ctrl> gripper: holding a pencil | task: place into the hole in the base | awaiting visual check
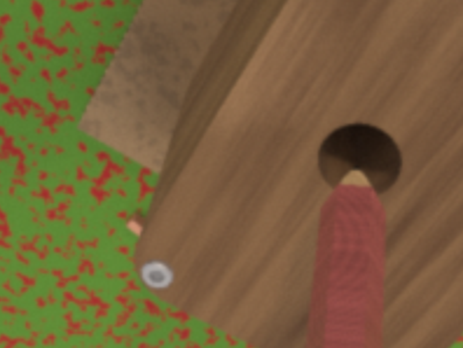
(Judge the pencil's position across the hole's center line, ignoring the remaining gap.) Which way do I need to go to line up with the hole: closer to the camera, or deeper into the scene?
Closer to the camera.

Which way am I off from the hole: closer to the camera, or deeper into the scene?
Deeper into the scene.
